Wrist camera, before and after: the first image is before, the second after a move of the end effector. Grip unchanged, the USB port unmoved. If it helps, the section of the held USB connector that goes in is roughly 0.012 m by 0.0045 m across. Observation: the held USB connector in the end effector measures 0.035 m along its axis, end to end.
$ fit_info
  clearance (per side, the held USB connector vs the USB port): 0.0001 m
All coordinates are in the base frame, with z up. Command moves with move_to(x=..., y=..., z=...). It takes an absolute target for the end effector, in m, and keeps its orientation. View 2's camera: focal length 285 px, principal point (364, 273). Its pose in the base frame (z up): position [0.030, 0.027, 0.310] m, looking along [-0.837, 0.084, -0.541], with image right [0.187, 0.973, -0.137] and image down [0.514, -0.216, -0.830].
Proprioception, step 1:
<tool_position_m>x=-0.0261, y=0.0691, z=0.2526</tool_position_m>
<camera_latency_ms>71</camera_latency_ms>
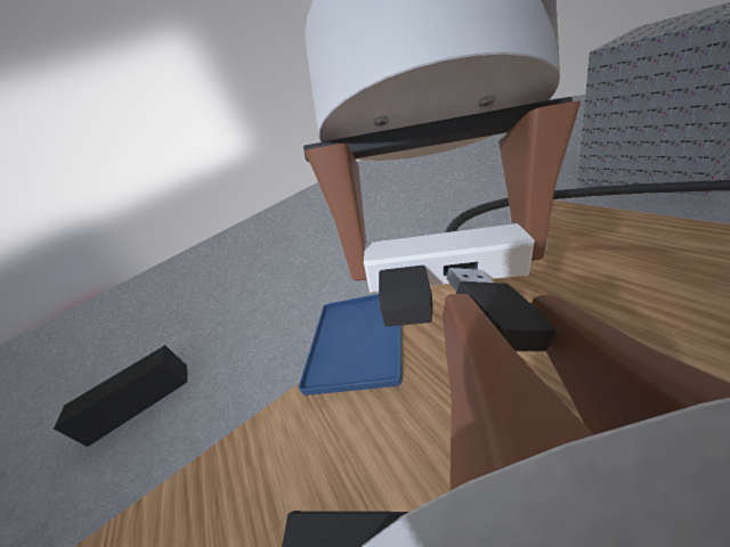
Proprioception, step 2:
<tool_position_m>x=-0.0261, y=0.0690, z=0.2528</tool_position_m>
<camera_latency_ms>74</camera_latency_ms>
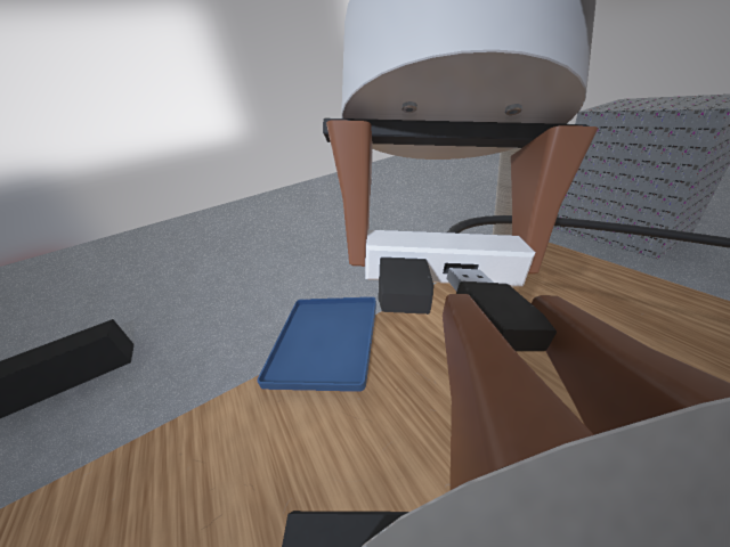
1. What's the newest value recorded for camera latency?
74 ms
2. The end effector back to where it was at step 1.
move_to(x=-0.0261, y=0.0691, z=0.2526)
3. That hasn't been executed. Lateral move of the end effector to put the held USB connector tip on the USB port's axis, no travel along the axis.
move_to(x=-0.0261, y=0.0689, z=0.2528)
